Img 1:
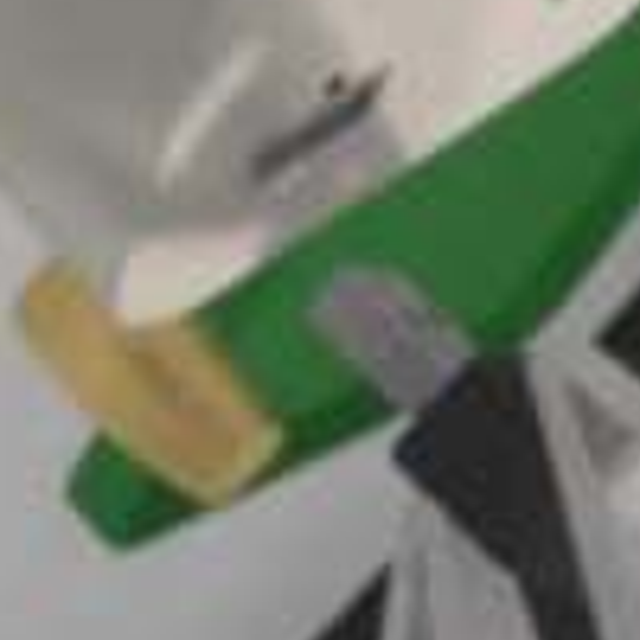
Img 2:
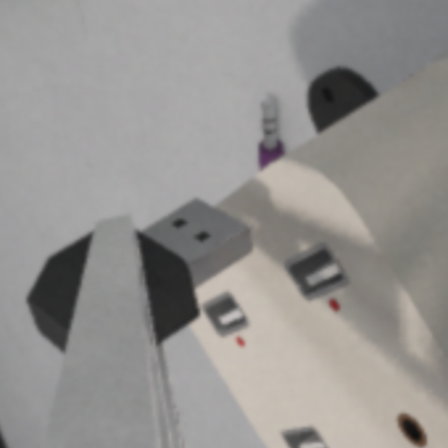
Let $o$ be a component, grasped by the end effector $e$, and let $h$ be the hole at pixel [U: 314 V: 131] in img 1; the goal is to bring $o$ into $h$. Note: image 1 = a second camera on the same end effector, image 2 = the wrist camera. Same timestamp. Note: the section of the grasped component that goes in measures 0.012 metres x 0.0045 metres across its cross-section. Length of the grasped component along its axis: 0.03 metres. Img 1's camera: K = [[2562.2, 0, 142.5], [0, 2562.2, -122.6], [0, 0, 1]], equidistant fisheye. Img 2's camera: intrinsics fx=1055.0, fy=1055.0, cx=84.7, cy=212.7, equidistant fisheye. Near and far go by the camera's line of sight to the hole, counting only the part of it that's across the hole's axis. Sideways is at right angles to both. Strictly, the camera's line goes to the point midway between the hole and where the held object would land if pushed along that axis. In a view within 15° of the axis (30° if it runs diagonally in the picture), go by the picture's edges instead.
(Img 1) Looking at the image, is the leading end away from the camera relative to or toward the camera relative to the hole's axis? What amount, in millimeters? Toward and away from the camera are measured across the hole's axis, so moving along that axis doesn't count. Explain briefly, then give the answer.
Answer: Img 1: leading end at (351, 290), hole at (314, 131)
Img 2: leading end at (225, 223), hole at (315, 272)
Let g be the gap along the axis, d the offset away from img 1's camera, and s the offset downward in img 1
s ≈ 6.5 mm
In img 1 it looks 10.2 mm out along the axis: 0.95 g + 0.32 d - 0.01 s = 10.2
In img 2 it looks -12.9 mm across the axis (down is positive): -0.84 d - 0.55 s = -12.9
Solving: g = 7.1 mm, d = 11.1 mm
So: 11.1 mm away

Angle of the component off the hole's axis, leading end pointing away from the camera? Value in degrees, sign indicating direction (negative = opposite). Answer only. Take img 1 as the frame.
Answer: 0

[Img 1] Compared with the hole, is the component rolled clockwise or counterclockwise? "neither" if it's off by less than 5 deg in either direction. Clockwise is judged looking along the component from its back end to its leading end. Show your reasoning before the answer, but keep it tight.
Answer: Across its leading end, its midline runs from (331, 312) to (370, 268)
Matched to the hole, that would run from (343, 307) to (359, 272)
So it's rolled about 39° clockwise
So: Clockwise
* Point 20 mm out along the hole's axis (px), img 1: (512, 320)
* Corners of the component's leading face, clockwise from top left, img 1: (341, 266), (397, 269), (359, 312), (302, 312)
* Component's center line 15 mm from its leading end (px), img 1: (491, 427)
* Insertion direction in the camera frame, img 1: [-0.66, -0.62, 0.42]
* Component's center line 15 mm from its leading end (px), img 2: (140, 276)
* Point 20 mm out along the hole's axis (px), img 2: (207, 346)
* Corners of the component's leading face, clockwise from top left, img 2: (196, 196), (249, 225), (255, 251), (202, 221)
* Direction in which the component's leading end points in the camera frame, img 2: [0.81, -0.47, 0.34]
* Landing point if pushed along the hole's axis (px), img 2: (262, 199)
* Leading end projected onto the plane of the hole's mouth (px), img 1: (286, 227)
